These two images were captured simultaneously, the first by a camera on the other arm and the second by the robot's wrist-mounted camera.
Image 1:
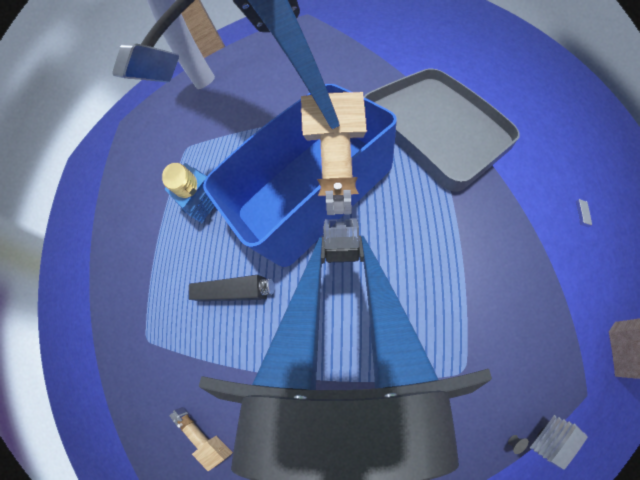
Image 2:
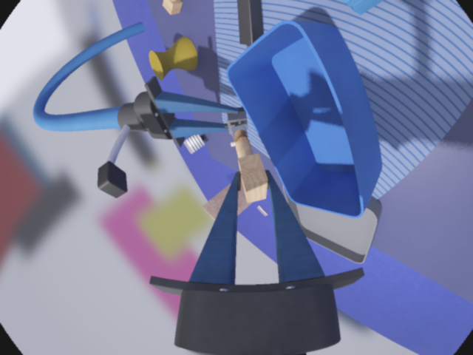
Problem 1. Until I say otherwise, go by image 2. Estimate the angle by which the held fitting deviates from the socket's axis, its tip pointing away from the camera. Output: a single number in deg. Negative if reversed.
0
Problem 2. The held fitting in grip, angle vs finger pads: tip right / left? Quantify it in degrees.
11° left
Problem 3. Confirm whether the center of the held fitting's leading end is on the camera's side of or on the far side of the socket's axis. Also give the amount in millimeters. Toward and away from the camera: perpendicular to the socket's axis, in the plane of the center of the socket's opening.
0.9 mm to the camera's side
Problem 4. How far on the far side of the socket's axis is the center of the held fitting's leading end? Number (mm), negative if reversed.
-0.9
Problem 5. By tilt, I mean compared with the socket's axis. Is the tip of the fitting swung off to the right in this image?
No.
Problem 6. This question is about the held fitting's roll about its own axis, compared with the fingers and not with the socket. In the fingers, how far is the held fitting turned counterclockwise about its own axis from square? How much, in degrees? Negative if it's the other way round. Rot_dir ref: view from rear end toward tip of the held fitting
0
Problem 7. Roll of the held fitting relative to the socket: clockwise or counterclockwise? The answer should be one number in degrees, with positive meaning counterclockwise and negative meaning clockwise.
0
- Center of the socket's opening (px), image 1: (341, 223)
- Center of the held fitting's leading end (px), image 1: (339, 213)
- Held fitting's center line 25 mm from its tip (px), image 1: (337, 177)
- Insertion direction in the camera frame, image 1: [0.07, 0.93, 0.35]
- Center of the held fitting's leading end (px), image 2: (238, 130)
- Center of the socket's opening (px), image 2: (237, 126)
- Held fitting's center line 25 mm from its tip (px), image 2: (243, 146)
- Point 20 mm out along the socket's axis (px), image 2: (239, 138)
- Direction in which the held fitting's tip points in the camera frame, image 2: [-0.20, -0.84, 0.50]
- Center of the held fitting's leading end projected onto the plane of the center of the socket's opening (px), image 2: (238, 126)
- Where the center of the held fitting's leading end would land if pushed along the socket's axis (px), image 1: (339, 223)
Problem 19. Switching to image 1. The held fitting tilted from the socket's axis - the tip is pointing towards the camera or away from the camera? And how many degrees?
8° towards
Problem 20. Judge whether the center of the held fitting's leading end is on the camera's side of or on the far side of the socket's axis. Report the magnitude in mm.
0.3 mm to the far side
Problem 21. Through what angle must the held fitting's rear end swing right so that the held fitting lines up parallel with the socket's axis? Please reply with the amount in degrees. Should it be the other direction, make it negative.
0
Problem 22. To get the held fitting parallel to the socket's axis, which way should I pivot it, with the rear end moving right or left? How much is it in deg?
0°
